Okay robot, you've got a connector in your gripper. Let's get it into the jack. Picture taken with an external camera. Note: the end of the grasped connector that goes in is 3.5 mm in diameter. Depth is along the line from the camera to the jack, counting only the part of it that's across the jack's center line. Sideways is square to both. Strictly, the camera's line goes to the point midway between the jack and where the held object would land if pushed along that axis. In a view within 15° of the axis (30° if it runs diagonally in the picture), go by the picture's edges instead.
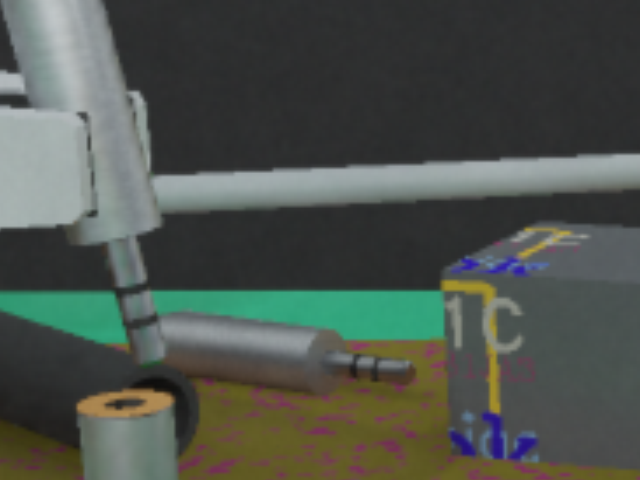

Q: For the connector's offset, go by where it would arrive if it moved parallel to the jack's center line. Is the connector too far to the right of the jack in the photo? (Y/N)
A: Y

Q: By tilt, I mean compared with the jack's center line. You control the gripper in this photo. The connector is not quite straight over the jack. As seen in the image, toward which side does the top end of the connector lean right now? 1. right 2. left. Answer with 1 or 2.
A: 2

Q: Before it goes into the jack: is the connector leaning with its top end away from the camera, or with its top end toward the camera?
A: away

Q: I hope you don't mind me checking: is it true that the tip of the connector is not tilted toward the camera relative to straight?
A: No

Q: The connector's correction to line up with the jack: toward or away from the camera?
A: Toward

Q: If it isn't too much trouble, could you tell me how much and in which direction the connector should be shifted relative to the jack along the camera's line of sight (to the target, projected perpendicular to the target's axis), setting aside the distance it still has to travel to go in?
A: 5.5 mm toward the camera
